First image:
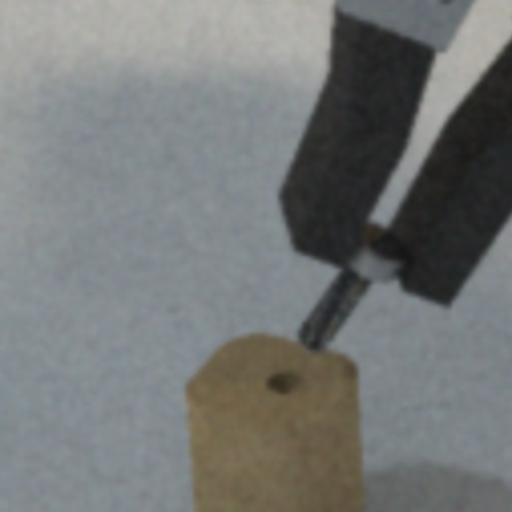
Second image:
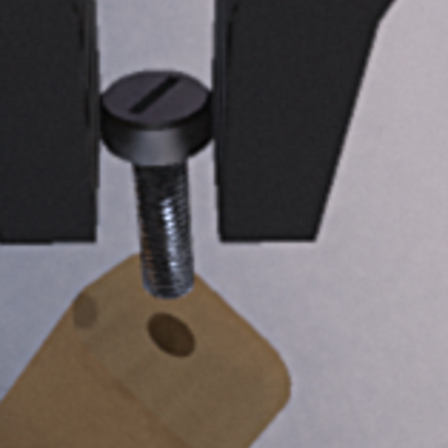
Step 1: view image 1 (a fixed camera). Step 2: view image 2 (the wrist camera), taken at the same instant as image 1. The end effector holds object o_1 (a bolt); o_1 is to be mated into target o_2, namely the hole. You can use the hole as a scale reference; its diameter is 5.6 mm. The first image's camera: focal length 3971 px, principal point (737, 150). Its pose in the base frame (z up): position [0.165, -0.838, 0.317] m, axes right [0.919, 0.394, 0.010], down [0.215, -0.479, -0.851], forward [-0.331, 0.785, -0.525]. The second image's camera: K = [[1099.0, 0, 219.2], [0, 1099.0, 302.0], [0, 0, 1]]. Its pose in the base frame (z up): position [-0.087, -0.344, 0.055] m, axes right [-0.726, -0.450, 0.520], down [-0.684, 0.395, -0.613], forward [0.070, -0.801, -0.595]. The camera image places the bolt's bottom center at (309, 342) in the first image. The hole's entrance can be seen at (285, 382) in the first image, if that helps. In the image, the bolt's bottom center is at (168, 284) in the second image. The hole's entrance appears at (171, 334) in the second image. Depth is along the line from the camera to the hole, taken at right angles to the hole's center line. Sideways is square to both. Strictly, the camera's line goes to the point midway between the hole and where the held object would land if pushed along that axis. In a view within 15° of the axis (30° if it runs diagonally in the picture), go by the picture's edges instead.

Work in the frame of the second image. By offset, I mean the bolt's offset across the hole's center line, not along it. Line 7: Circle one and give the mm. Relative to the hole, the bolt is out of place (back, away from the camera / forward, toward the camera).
Forward, toward the camera, 2.1 mm
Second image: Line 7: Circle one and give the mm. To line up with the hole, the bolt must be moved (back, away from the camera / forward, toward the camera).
Back, away from the camera, 2.1 mm
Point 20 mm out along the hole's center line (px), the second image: (283, 199)
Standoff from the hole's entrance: 6.3 mm
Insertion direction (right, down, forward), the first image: [-0.01, 0.85, 0.52]
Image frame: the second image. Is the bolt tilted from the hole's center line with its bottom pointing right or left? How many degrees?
Right, 31 degrees
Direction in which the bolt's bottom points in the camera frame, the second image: [0.03, 0.75, 0.66]
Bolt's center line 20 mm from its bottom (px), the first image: (380, 242)
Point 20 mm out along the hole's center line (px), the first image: (278, 266)
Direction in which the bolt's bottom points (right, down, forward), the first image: [-0.55, 0.72, 0.41]
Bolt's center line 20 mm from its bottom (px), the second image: (155, 97)
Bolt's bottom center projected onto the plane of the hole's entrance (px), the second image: (137, 324)
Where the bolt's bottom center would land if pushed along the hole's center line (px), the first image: (311, 378)
